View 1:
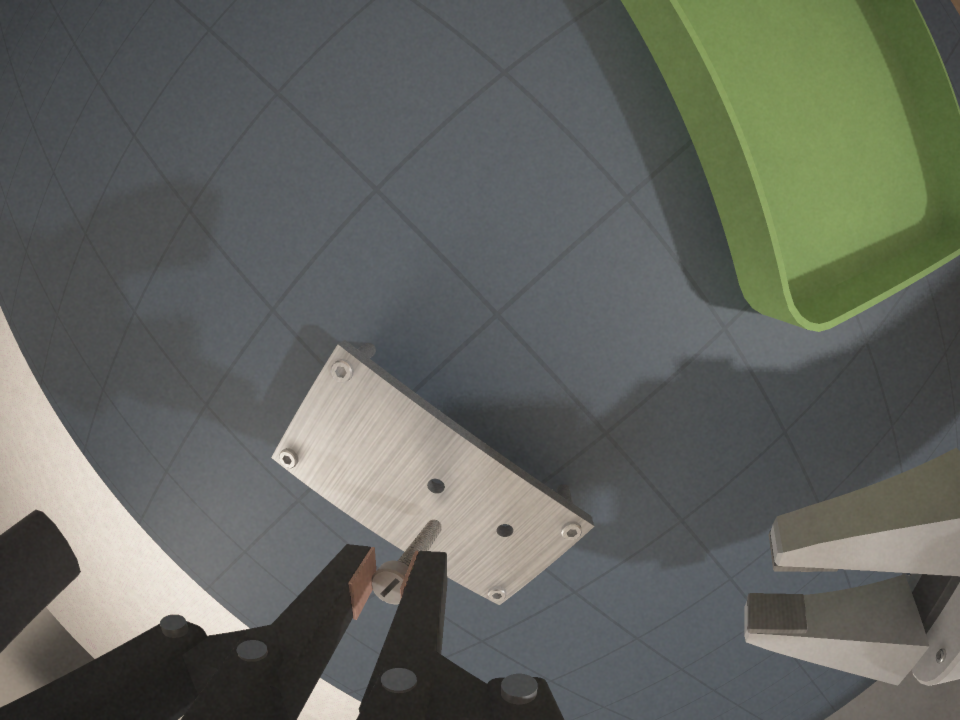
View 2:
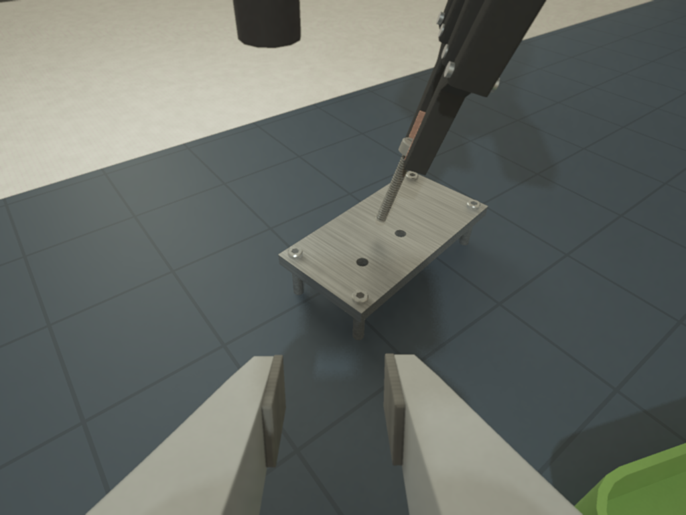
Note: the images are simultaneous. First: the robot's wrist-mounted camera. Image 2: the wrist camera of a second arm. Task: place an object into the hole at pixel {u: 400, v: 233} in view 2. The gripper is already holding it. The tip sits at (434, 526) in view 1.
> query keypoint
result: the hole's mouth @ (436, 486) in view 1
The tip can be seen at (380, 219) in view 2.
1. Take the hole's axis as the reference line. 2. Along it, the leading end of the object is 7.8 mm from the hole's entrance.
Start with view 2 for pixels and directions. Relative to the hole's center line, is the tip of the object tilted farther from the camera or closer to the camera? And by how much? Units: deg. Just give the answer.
Closer, 6°

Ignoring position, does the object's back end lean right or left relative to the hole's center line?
Right

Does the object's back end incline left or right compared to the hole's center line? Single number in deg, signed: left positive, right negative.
-16
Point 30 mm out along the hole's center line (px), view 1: (417, 548)
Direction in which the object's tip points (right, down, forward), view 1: [0.15, 0.02, 0.99]
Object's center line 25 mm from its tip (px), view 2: (400, 173)
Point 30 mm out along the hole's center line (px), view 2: (407, 179)
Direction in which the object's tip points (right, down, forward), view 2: [-0.30, 0.74, 0.60]
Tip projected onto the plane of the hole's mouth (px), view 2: (379, 232)
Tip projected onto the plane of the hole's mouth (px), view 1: (438, 511)

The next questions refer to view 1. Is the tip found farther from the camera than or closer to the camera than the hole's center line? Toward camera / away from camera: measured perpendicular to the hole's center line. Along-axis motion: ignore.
Farther
